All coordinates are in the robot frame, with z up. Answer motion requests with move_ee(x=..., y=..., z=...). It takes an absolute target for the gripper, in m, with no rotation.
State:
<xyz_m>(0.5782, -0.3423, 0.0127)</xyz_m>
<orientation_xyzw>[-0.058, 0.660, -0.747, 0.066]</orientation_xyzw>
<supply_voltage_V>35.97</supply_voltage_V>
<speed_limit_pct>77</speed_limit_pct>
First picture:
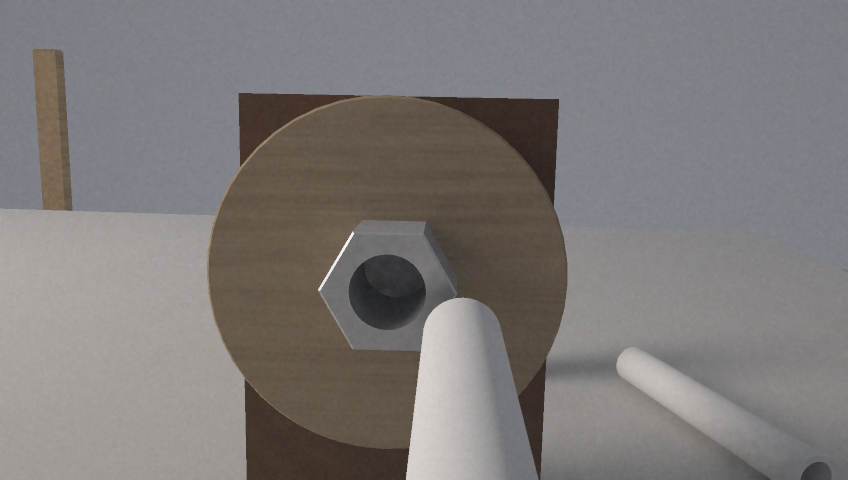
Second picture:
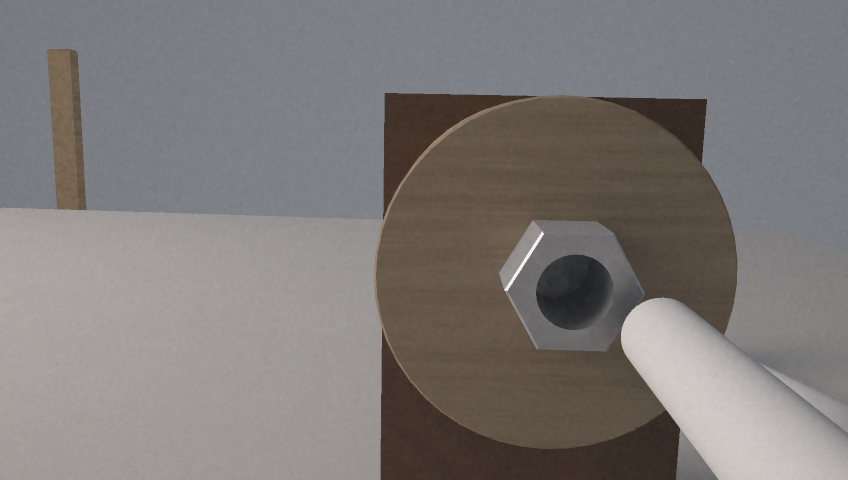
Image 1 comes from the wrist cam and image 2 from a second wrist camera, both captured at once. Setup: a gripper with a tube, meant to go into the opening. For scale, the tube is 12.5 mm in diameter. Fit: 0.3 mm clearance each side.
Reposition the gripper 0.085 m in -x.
move_ee(x=0.4932, y=-0.3423, z=0.0127)
